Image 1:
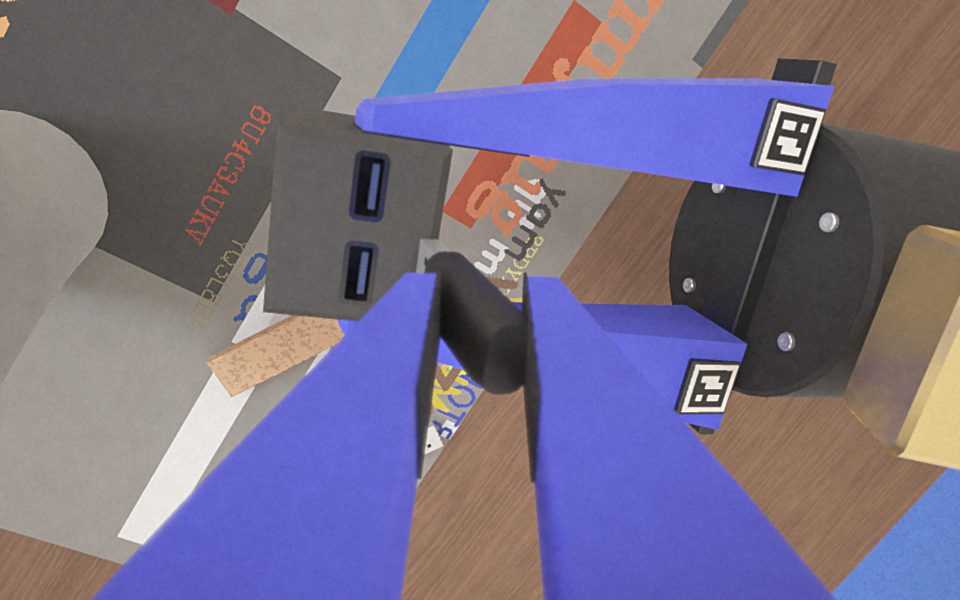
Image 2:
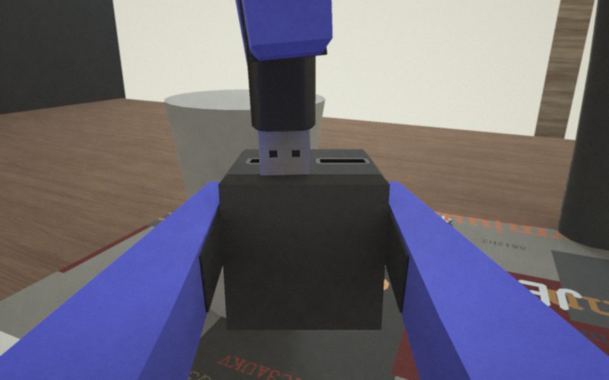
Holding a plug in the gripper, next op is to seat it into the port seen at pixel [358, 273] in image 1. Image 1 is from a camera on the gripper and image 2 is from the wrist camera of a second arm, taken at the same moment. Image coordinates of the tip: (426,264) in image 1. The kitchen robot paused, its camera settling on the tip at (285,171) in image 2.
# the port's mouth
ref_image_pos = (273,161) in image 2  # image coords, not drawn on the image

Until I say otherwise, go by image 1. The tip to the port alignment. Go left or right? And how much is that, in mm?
Left, 15.0 mm
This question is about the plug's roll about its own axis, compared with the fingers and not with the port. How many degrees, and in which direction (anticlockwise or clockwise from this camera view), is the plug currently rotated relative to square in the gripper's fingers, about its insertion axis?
8°, clockwise
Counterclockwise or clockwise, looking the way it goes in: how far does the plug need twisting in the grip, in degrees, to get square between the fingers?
counterclockwise, 8 degrees
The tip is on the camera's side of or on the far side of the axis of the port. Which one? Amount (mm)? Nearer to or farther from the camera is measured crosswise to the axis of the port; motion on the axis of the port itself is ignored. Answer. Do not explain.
Camera's side, 0.2 mm
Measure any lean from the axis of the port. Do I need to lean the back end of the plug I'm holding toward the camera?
Yes.
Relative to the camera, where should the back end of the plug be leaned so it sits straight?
Toward the camera
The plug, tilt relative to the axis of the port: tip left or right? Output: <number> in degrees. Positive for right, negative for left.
-11
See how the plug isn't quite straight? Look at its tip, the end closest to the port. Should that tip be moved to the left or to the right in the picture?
Right
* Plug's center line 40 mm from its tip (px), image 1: (494,344)
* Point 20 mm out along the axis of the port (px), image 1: (358,307)
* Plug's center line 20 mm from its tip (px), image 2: (282,90)
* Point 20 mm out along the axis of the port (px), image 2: (271,87)
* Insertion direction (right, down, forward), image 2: [0.00, 0.96, 0.28]
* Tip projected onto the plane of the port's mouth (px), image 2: (285,174)
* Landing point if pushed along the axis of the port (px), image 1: (426,264)
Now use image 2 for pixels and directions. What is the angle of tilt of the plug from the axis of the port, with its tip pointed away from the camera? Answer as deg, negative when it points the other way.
11
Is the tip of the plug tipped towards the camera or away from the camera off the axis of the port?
Away
